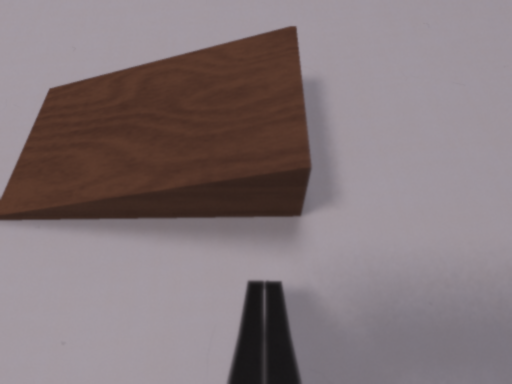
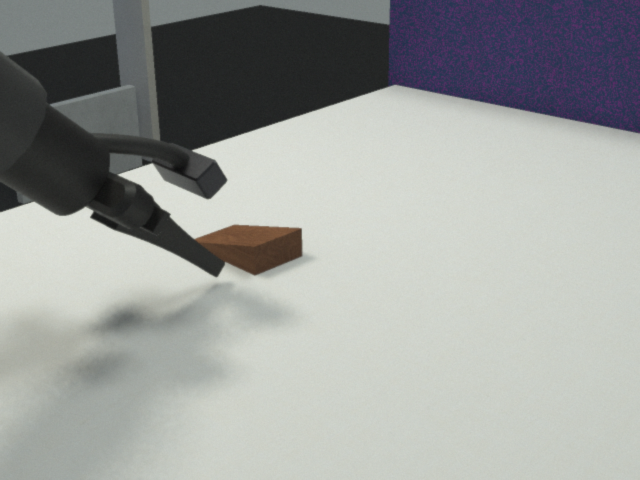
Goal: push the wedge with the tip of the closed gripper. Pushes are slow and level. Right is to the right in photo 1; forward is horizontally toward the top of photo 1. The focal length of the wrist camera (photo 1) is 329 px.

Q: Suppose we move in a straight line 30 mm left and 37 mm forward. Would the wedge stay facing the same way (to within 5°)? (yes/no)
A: no

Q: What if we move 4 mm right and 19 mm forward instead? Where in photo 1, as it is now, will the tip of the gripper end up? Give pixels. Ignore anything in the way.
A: (279, 227)
